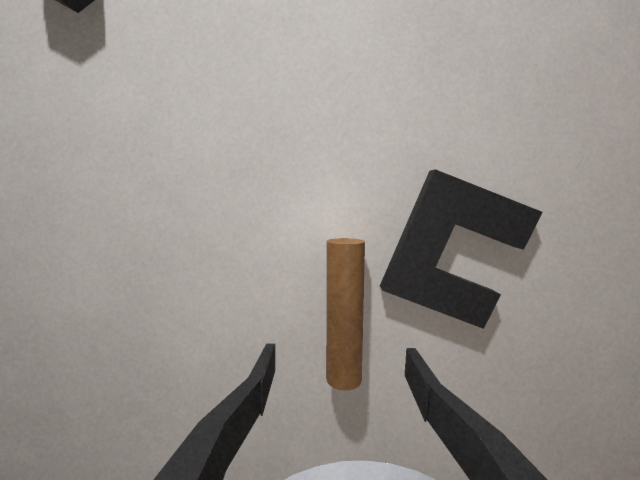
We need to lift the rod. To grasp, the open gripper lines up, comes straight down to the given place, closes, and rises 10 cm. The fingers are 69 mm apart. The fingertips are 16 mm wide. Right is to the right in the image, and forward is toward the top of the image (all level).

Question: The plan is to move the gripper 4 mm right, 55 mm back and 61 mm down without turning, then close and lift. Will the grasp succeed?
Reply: Yes

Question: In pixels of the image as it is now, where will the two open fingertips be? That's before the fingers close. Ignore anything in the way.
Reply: (296, 379) and (386, 382)

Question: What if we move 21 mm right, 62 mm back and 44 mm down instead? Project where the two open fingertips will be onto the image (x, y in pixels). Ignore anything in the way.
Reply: (317, 403) and (413, 407)

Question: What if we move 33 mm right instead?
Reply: (337, 358) and (468, 362)

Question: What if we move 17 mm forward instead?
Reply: (274, 327) and (406, 332)

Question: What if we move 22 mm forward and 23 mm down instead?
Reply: (281, 301) and (396, 305)

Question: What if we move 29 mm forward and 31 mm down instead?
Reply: (282, 287) and (393, 290)
